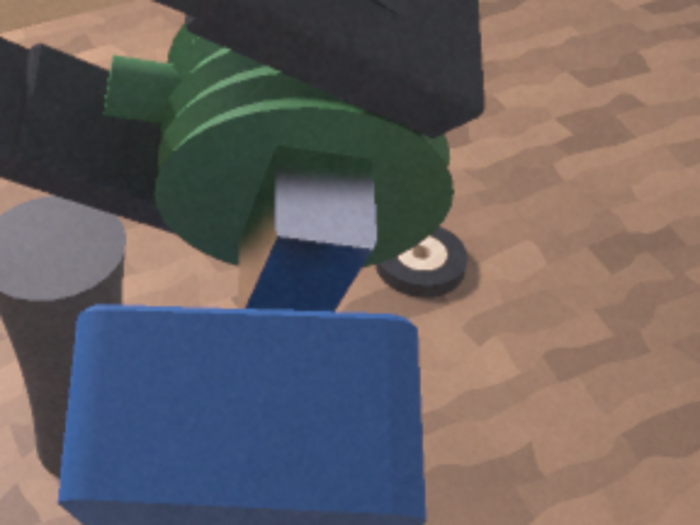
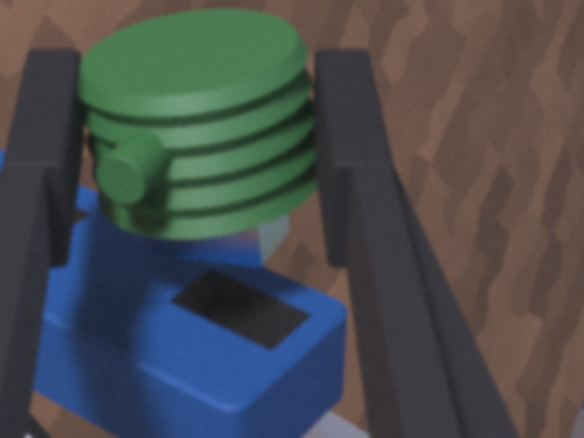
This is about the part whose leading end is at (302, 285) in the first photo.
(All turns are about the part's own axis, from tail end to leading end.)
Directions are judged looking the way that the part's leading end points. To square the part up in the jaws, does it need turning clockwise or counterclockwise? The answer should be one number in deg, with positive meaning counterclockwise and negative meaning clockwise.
26
